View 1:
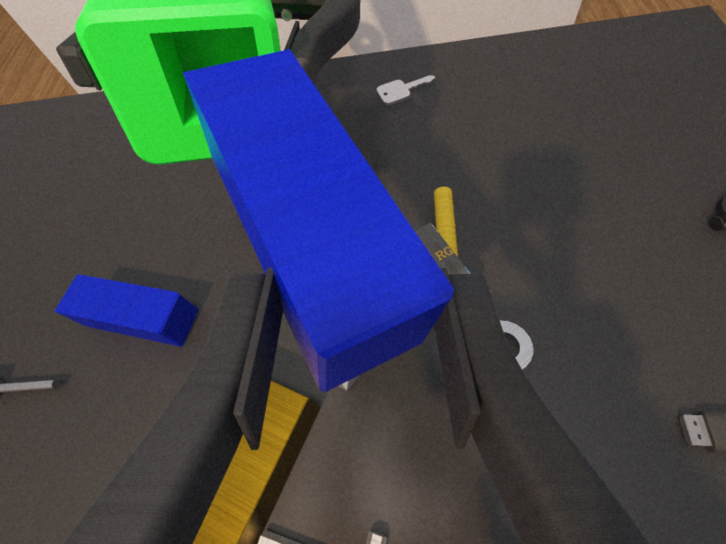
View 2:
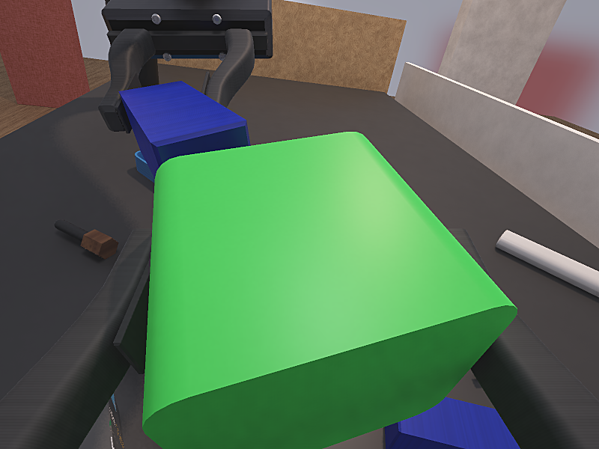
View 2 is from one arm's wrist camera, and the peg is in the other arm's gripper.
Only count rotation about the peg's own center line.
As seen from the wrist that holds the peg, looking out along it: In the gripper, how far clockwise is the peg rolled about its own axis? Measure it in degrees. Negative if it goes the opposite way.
5
